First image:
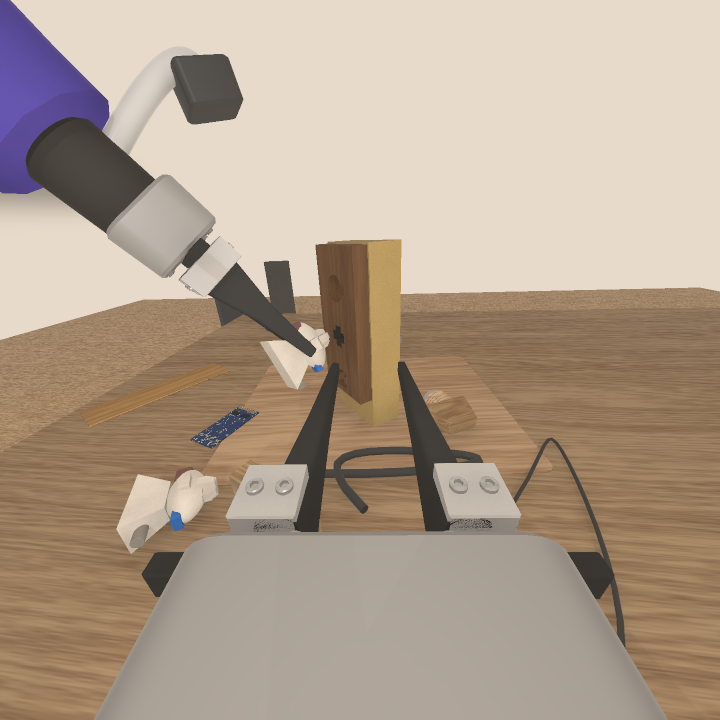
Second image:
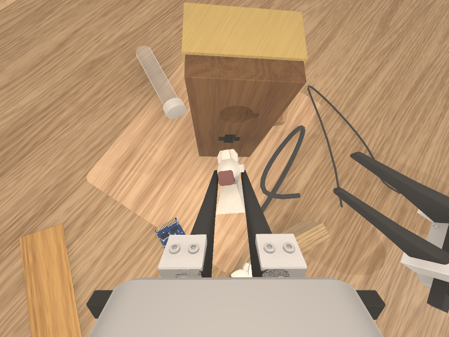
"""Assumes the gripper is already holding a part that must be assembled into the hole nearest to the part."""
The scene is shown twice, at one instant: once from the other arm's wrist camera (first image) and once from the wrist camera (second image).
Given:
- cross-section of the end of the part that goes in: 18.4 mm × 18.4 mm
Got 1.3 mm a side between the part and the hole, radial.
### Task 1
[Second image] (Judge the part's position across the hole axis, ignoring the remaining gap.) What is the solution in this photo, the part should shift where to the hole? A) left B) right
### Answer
B

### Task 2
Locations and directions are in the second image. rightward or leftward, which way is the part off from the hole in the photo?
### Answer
leftward

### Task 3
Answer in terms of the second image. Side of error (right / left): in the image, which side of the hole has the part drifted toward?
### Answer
Left

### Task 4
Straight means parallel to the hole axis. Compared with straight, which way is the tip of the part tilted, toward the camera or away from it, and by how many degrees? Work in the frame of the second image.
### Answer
Toward the camera, 16°

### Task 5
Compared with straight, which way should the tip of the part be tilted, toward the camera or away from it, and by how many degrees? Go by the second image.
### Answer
Away from the camera, 16°

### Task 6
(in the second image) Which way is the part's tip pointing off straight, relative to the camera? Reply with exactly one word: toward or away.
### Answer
toward

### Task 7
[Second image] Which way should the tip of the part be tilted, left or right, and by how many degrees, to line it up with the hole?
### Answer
Right, 6 degrees

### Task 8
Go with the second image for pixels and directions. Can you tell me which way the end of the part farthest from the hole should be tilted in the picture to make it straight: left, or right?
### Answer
Left

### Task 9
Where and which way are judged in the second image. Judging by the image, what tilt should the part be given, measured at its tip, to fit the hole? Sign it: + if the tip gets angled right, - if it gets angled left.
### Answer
6°

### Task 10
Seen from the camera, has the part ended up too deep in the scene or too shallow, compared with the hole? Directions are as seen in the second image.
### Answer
Too shallow

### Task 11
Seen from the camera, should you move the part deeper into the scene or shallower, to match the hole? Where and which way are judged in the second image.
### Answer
Deeper
